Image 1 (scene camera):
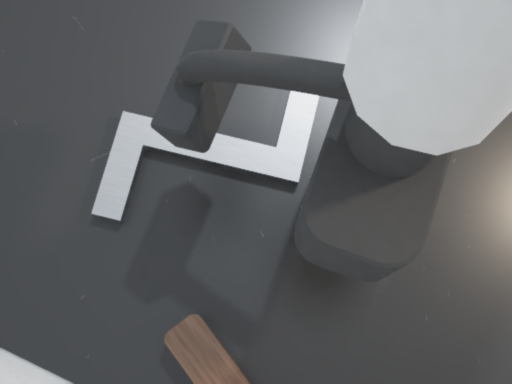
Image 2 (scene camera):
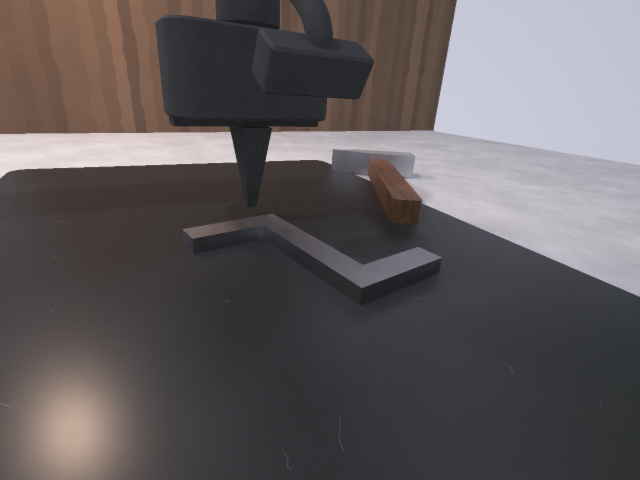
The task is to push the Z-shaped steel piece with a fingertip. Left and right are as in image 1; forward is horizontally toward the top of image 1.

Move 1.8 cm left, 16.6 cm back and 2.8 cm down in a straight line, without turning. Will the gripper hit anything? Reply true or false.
true
